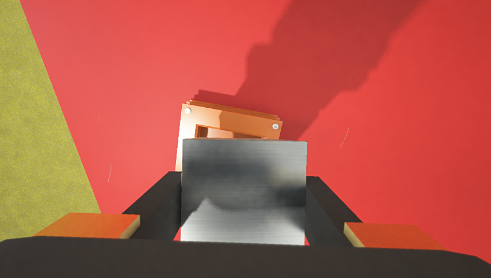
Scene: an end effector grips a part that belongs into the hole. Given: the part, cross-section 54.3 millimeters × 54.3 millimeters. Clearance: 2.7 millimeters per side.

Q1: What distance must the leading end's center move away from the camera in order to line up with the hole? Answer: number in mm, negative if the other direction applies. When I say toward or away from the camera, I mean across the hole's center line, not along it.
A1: 8
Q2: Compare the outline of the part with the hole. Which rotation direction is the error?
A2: Counterclockwise
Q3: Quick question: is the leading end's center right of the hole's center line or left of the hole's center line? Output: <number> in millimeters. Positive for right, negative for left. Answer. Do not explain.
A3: 10
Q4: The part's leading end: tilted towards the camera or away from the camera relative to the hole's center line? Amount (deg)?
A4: 15 deg away
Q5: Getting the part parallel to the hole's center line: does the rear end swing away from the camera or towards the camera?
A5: away
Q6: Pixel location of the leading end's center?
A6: (236, 174)
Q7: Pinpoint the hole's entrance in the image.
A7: (226, 163)
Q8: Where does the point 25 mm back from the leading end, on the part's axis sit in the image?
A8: (238, 181)
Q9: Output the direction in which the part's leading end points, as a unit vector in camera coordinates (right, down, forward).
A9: [-0.09, -0.02, 1.00]
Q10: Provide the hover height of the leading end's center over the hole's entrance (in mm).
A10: 39
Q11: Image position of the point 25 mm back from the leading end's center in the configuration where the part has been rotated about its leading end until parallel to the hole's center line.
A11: (236, 191)
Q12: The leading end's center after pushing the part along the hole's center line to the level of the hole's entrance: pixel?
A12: (237, 156)
